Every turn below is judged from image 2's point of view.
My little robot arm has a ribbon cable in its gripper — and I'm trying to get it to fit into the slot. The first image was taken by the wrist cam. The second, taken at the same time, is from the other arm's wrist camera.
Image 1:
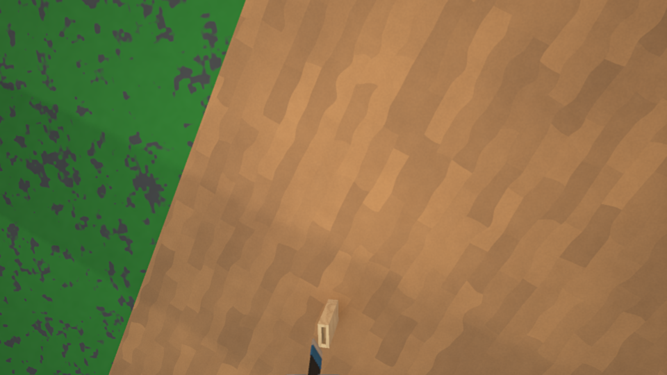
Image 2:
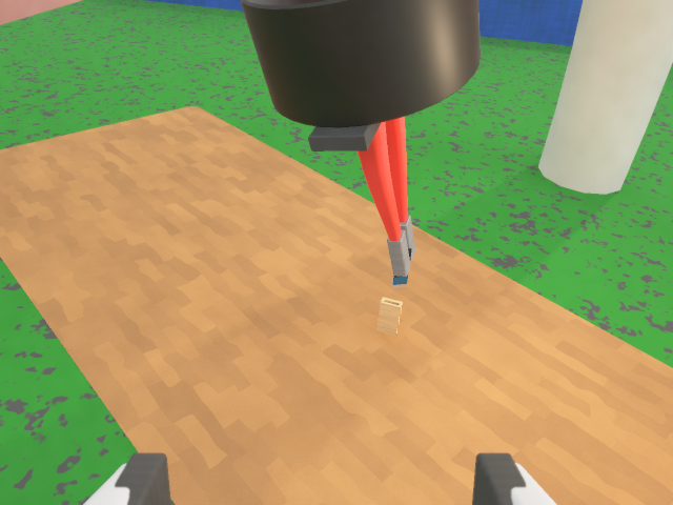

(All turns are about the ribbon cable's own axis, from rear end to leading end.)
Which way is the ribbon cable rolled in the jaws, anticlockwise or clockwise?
Anticlockwise
